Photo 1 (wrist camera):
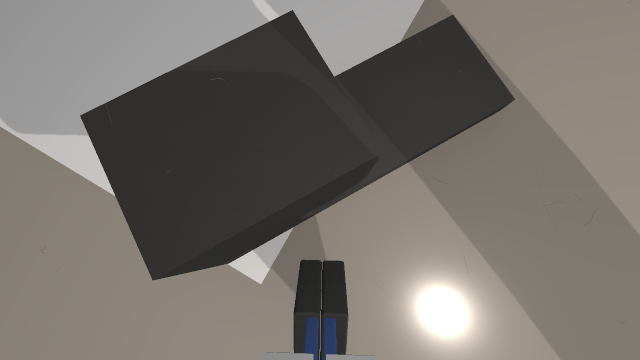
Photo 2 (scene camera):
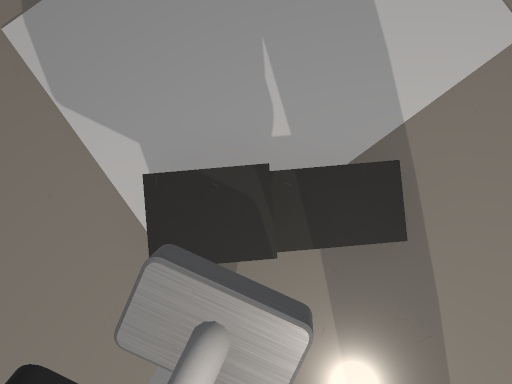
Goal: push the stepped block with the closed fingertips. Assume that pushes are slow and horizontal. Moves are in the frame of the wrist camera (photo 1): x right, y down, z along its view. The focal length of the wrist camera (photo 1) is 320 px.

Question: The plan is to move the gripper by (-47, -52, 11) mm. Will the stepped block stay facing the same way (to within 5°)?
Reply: No.

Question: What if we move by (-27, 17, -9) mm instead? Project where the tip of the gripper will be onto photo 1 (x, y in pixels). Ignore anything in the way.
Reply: (253, 335)

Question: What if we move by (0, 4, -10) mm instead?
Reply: (321, 303)
